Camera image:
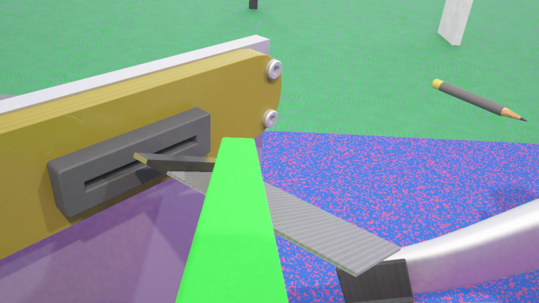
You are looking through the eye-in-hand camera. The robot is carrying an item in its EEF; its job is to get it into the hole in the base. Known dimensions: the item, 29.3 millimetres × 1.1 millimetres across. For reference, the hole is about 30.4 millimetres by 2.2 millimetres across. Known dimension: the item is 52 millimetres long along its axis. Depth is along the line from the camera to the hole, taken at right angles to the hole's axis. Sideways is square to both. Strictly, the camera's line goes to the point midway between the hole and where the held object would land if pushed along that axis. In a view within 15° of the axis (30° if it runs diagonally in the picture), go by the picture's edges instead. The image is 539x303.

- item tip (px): [180, 157]
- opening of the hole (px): [146, 161]
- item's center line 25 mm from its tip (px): [263, 200]
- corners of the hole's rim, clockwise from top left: [84, 182], [196, 135], [197, 143], [86, 191]
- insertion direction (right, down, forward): [-0.74, -0.39, 0.55]
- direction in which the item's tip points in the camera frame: [-0.80, -0.36, 0.47]
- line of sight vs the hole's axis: 44°
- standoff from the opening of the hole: 3.6 mm
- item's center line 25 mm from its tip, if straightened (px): [256, 205]
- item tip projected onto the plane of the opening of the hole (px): [170, 151]
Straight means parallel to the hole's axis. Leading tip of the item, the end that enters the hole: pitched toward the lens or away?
Toward the lens
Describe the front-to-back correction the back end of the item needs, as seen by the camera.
Leaning toward the camera
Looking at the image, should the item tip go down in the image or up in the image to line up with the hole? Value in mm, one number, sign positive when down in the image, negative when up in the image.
4.9
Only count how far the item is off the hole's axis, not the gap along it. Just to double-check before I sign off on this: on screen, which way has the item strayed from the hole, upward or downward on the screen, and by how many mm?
Upward, 4.9 mm
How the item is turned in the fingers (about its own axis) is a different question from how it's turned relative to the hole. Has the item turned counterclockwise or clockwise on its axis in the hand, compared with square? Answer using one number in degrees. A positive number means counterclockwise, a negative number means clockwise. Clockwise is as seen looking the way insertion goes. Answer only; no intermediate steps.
-27
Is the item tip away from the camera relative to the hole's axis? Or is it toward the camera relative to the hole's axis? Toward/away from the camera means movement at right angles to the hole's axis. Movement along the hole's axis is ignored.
away
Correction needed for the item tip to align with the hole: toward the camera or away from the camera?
toward
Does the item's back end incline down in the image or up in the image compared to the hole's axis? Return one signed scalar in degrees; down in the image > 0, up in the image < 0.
-4
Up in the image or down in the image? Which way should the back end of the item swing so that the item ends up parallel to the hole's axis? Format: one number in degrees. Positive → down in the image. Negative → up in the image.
4
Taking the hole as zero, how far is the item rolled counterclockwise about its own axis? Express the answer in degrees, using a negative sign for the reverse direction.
-27
